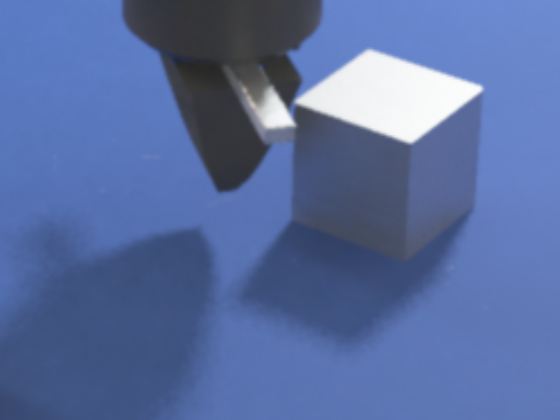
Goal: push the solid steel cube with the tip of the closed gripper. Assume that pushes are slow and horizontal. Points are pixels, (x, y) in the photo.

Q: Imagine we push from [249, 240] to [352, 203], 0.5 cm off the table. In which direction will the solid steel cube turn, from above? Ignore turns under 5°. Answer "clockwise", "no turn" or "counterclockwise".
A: clockwise
